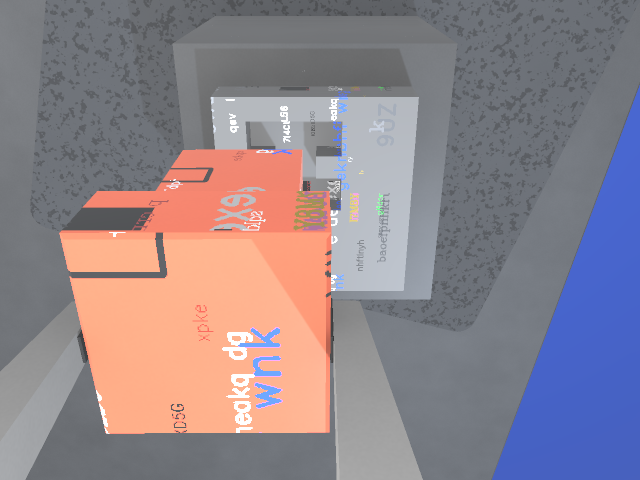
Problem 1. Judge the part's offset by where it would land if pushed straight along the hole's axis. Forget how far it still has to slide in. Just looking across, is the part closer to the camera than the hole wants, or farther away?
closer
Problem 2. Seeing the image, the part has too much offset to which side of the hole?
The left
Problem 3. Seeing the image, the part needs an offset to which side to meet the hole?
The right
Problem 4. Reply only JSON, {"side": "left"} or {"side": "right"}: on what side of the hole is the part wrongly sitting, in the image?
{"side": "left"}
